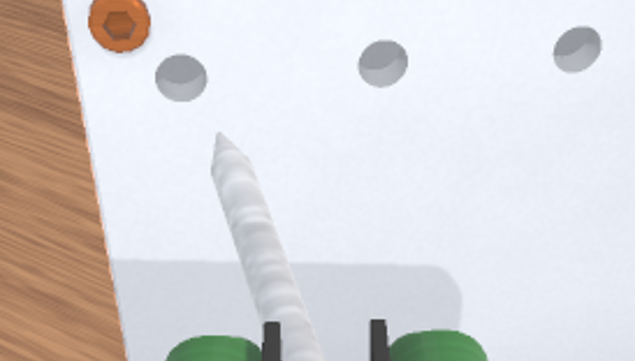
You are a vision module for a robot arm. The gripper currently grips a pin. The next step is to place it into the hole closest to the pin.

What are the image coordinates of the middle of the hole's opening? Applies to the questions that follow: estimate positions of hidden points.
(181, 78)
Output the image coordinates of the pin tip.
(219, 134)
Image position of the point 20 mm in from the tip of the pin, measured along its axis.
(262, 257)
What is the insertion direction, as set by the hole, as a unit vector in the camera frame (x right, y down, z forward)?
[-0.15, -0.68, 0.72]
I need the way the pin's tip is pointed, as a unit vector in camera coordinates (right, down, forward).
[-0.27, -0.71, 0.65]
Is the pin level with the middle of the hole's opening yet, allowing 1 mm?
No
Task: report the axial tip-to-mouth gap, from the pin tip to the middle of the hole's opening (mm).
12.6
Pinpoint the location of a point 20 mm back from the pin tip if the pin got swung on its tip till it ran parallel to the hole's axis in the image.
(235, 248)
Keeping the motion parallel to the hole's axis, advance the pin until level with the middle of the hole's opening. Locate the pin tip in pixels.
(211, 76)
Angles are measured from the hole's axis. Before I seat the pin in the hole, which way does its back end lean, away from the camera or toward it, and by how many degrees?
Away from the camera, by 4 degrees.
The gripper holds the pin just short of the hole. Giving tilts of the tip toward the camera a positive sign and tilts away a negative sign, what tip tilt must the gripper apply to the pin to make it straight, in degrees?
-4°
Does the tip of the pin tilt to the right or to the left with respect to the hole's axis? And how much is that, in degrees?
7° left
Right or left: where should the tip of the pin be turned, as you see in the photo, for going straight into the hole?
right
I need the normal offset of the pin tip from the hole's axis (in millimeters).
3.3
